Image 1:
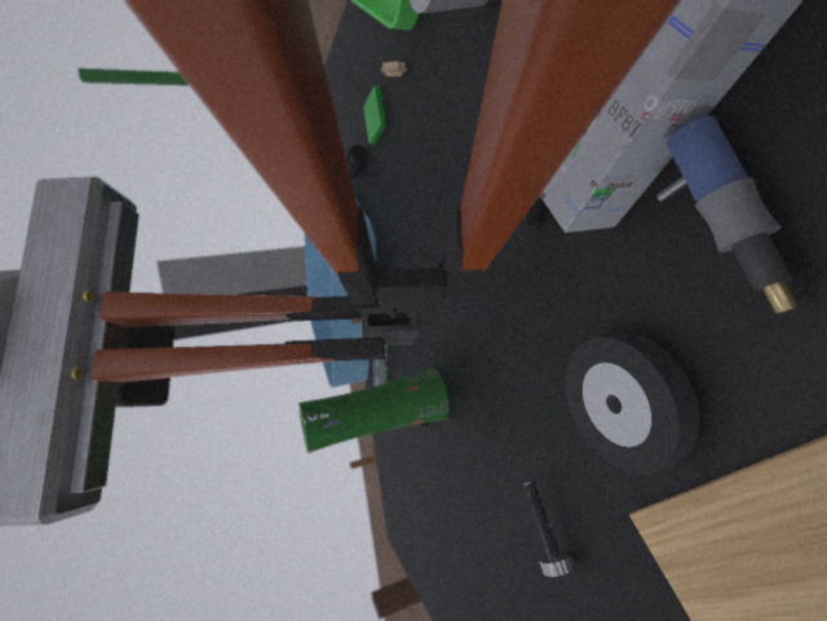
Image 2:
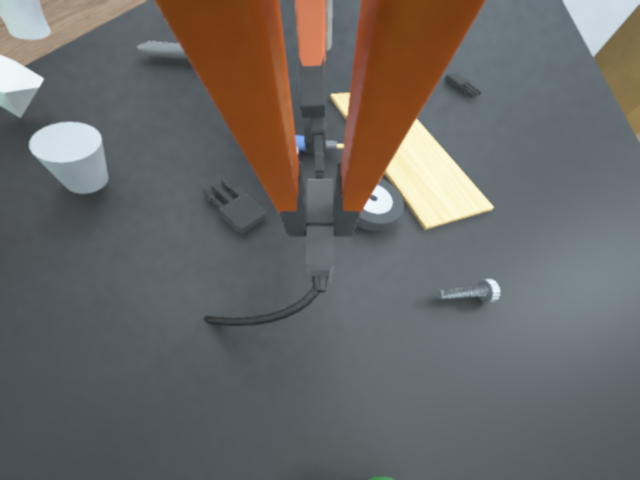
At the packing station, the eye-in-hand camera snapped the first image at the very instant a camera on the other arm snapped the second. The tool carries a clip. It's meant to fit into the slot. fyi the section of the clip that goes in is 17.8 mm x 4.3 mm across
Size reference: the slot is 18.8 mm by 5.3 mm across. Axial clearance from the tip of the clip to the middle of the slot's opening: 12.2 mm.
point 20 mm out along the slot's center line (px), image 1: (391, 308)
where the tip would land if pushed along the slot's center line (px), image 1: (408, 318)

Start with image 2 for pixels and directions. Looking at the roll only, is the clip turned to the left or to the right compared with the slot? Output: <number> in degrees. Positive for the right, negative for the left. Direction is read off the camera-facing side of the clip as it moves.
-1
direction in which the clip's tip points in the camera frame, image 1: [0.00, 0.26, 0.97]
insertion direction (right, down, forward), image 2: [0.00, 0.93, -0.36]
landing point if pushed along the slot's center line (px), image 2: (319, 200)
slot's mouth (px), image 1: (390, 319)
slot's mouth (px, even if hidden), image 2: (319, 192)
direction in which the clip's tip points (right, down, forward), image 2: [0.03, 0.96, -0.29]
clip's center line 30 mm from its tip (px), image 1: (410, 288)
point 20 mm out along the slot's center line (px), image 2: (319, 155)
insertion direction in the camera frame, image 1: [-0.08, 0.23, 0.97]
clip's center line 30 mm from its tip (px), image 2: (317, 126)
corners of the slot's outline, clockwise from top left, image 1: (367, 313), (412, 312), (413, 325), (368, 326)
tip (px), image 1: (411, 312)

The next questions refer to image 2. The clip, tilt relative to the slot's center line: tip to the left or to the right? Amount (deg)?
right, 2 deg
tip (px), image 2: (319, 178)

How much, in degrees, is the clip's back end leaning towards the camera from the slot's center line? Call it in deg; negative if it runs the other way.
4

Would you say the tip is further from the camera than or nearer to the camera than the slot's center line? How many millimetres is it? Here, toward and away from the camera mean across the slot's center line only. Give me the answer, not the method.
further, 7.7 mm

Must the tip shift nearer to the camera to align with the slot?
yes

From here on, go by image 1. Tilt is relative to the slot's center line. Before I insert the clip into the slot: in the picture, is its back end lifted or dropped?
Lifted
